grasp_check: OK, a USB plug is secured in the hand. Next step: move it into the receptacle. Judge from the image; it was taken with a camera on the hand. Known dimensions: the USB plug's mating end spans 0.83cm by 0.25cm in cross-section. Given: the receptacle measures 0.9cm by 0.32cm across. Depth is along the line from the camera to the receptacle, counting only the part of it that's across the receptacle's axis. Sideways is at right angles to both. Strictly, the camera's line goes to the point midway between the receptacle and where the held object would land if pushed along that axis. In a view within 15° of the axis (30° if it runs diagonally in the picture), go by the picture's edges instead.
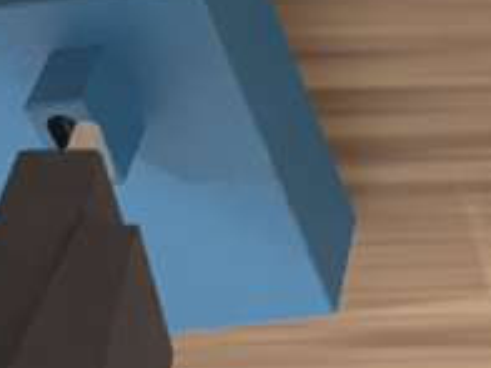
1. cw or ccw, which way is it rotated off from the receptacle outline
cw
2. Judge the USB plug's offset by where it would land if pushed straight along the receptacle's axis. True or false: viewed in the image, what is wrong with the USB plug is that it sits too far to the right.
True
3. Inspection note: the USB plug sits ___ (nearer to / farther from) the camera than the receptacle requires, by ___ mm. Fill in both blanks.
Nearer to, 4 mm
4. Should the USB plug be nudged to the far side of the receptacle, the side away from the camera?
Yes
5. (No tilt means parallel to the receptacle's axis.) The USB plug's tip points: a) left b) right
a
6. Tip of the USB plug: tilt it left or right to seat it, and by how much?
Right by 3.1°
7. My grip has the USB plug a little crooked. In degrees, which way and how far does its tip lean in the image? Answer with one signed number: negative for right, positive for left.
3.1°
